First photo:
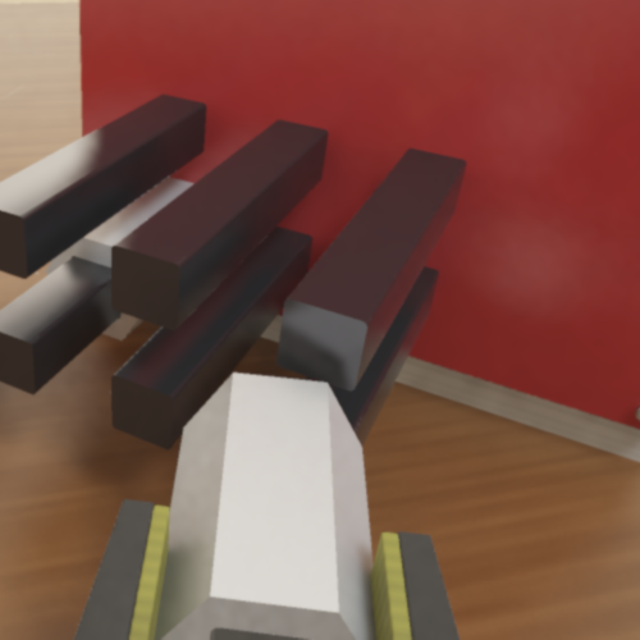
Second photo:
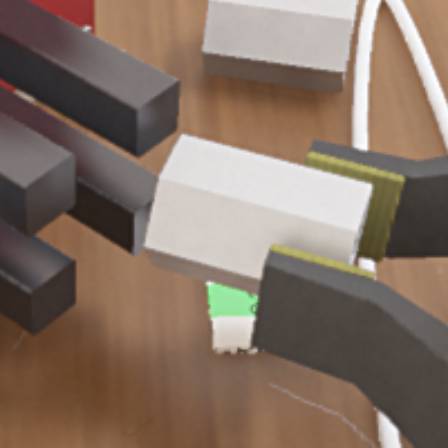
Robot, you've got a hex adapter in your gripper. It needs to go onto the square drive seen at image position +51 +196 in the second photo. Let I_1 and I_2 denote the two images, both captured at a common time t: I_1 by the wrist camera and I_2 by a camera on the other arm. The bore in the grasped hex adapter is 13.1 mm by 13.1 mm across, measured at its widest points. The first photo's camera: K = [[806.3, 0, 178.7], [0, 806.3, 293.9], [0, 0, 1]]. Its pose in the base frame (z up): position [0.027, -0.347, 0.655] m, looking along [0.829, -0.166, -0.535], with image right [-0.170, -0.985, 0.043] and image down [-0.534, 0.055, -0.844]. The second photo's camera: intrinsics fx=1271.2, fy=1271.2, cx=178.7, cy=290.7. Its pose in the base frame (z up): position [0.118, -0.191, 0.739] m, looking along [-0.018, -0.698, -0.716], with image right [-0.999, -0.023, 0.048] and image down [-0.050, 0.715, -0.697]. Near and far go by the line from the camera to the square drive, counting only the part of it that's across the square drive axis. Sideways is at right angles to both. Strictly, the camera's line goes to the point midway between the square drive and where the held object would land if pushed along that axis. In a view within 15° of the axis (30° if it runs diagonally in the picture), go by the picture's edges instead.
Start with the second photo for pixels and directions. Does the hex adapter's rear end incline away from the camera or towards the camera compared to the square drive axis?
Away

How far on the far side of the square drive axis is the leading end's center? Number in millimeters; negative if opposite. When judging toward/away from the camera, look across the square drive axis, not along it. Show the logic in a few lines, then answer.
The second photo: leading end at (165, 200), square drive at (51, 196)
The first photo: leading end at (272, 435), square drive at (144, 288)
Let g be the gap along the axis, d the offset away from the second photo's camera, and s the offset downward in the second photo
s ≈ -10.4 mm
In the second photo it looks 19.8 mm out along the axis: 0.85 g + 0.52 d + 0.01 s = 19.8
In the first photo it looks 30.4 mm across the axis (down is positive): 0.98 d - 0.2 s = 30.4
Solving: g = 5.7 mm, d = 28.9 mm
Final answer: 28.9

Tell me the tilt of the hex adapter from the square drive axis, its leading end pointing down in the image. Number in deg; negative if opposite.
15

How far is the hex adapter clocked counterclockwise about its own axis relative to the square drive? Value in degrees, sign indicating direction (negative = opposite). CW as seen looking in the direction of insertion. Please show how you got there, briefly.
Across its leading end, its midline runs from (161, 243) to (169, 155)
Matched to the square drive, that would run from (161, 243) to (169, 155)
So it's rolled about 0°
Final answer: 0

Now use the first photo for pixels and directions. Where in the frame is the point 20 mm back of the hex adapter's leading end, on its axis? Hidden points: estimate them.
(268, 538)

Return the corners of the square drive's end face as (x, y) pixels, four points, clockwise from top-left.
(111, 244), (180, 265), (176, 331), (111, 309)

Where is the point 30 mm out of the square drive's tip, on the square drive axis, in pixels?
(32, 387)

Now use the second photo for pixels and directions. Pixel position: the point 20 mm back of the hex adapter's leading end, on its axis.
(261, 227)

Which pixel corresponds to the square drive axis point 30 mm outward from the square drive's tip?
(179, 275)

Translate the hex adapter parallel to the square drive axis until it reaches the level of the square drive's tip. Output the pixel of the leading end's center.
(144, 188)

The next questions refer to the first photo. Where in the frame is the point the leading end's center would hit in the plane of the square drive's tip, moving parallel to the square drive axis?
(285, 415)
